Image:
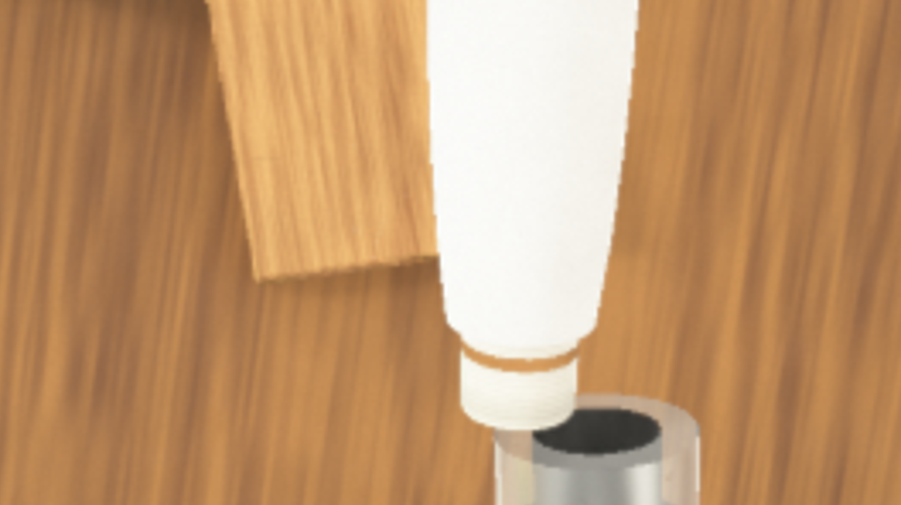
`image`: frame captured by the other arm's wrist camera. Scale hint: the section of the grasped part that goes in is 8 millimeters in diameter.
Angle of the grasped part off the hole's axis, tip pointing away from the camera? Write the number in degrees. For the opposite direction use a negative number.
3.6
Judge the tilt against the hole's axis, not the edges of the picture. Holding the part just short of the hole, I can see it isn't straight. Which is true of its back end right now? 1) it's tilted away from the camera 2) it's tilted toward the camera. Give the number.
2
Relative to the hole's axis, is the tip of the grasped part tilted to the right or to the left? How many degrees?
left, 4.3°
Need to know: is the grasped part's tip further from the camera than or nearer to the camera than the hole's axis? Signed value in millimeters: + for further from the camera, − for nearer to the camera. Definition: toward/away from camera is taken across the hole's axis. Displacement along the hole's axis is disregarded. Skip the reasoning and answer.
0.0
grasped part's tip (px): (517, 406)
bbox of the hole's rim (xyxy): [532, 407, 661, 455]
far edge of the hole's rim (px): (594, 407)
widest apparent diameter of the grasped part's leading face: 114 px
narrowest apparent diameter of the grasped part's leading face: 47 px
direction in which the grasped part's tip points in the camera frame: [-0.05, 0.83, 0.56]
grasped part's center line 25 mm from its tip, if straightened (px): (501, 31)
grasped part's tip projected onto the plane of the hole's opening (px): (518, 432)
